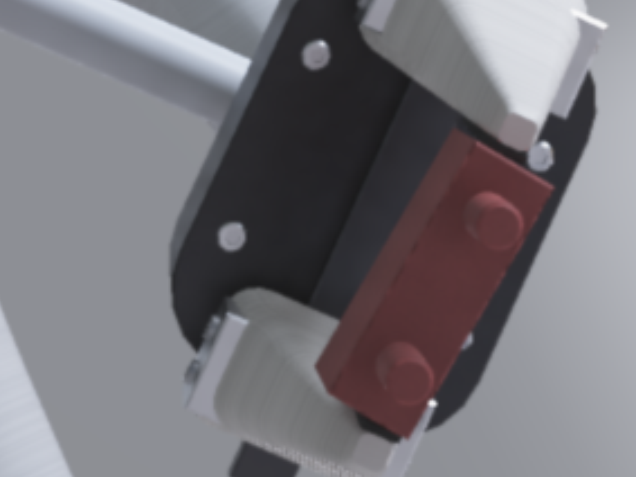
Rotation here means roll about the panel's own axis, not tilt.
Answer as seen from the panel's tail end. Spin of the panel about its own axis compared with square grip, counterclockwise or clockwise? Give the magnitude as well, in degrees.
counterclockwise, 6°
